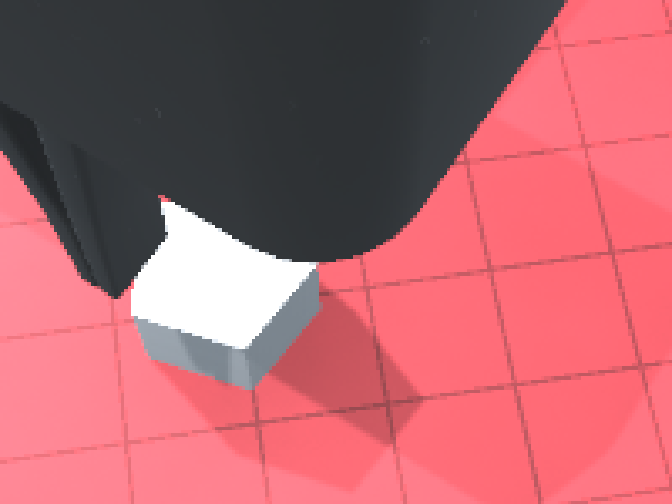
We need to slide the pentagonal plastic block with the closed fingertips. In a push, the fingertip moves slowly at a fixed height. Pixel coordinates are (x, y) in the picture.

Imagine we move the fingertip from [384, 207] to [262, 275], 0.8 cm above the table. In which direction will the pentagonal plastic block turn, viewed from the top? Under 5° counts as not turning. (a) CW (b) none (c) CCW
b
